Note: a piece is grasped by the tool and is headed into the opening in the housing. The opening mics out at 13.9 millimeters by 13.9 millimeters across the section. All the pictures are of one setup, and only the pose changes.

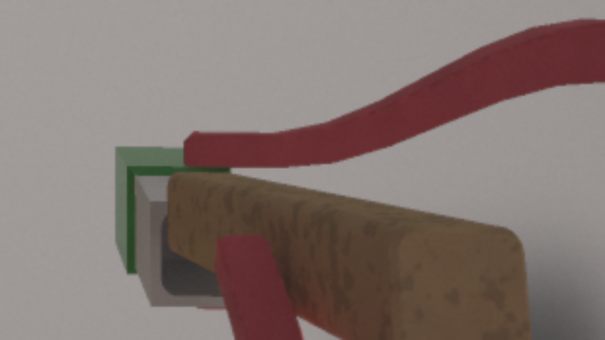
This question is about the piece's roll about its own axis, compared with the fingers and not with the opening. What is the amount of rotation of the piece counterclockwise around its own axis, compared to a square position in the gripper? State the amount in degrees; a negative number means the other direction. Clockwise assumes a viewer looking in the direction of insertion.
0
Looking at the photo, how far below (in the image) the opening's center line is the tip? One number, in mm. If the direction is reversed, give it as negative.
-7
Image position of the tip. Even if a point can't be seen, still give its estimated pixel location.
(204, 212)
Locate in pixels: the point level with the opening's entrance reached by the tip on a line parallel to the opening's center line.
(203, 210)

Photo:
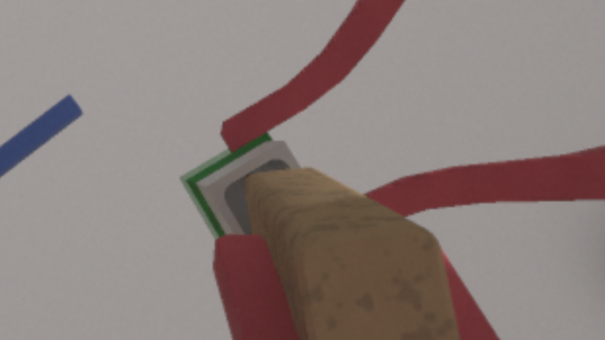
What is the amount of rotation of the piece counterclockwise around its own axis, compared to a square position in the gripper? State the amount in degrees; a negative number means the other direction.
9
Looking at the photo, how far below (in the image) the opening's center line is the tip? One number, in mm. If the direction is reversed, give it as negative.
0
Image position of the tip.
(288, 210)
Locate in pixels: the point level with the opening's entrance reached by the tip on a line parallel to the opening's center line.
(271, 204)

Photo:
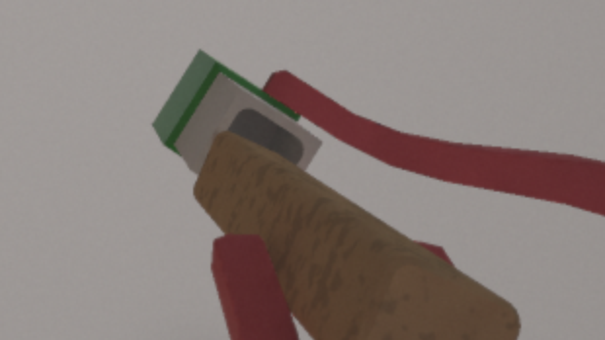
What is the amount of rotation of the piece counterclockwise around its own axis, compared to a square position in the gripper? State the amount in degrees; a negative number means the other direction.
-23
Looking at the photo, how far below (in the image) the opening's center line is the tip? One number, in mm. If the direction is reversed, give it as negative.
2
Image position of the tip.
(238, 178)
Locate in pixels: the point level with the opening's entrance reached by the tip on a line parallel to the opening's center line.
(228, 165)

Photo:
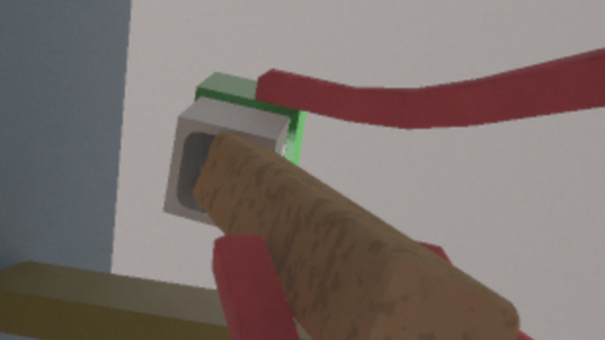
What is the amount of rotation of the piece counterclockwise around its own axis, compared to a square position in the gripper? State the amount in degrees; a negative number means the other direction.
-22
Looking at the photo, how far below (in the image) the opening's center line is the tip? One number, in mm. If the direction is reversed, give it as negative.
-1
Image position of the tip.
(239, 178)
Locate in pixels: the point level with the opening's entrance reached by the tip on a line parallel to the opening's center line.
(242, 174)
